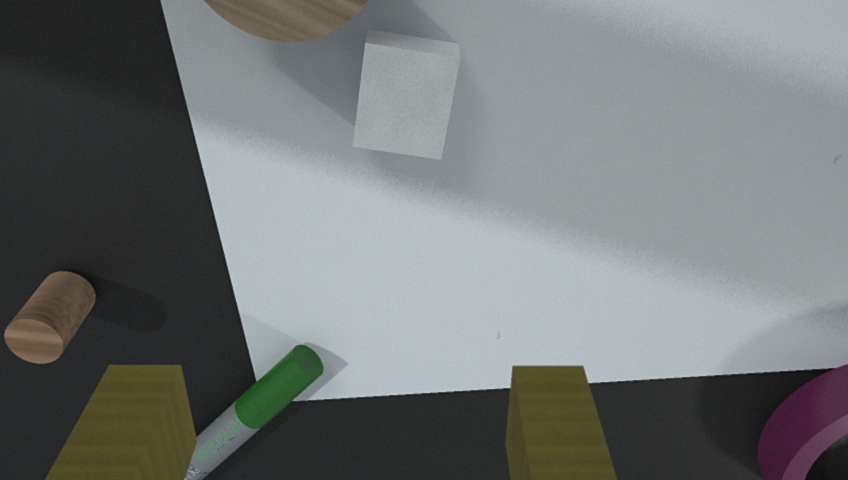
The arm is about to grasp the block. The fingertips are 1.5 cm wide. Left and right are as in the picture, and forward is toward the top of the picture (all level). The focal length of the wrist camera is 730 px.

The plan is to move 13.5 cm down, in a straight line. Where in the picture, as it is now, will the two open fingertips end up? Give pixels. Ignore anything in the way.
(309, 95) and (462, 96)

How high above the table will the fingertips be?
2.9 cm

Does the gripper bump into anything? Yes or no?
No

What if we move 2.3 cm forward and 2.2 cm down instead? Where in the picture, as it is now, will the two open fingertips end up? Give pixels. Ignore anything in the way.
(203, 194) and (502, 196)

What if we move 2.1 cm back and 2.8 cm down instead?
(245, 386) and (487, 386)

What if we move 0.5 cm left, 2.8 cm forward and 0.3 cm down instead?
(123, 232) and (482, 233)

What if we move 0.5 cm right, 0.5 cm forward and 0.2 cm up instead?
(215, 390) and (548, 390)
